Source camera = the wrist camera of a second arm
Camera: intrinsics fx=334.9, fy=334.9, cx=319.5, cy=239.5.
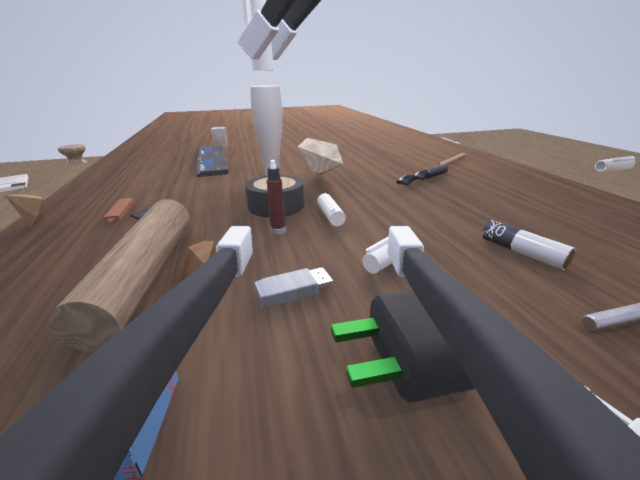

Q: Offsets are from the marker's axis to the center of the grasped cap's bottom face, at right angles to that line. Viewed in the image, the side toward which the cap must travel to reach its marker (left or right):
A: Right

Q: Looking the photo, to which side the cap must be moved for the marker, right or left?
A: Right
